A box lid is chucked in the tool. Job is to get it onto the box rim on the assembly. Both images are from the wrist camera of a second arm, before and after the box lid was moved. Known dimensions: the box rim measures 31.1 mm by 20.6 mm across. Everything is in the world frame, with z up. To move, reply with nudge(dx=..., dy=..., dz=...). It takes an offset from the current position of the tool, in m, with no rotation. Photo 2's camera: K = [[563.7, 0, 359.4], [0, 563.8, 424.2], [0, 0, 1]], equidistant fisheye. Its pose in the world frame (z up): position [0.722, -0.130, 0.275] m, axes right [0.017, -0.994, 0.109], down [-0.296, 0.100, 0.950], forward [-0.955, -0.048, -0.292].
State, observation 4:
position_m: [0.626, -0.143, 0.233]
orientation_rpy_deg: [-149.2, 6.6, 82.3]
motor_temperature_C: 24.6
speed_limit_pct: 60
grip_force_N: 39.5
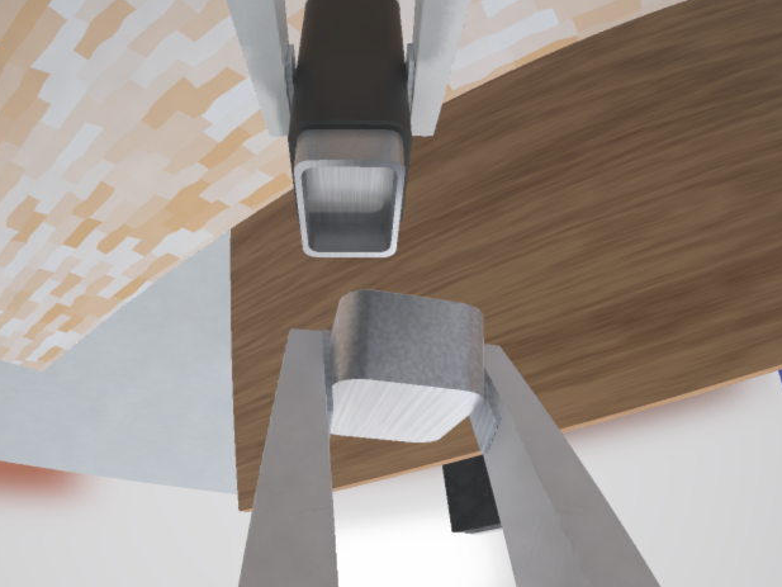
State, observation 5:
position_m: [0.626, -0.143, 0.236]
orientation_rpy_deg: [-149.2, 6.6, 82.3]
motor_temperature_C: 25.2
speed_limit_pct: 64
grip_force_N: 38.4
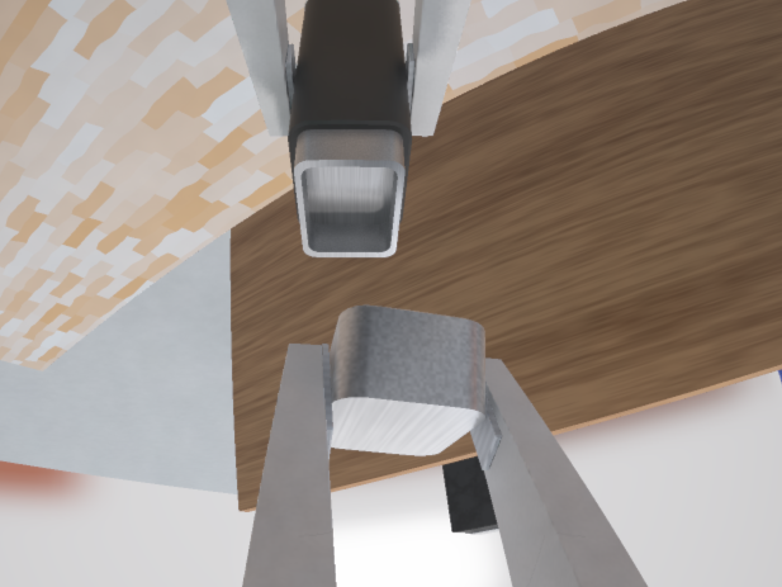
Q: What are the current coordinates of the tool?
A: [0.626, -0.143, 0.236]
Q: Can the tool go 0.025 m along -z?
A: nudge(dx=0.000, dy=0.000, dz=-0.025)
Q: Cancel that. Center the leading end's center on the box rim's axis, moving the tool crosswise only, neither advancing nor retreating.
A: nudge(dx=0.005, dy=0.009, dz=-0.001)
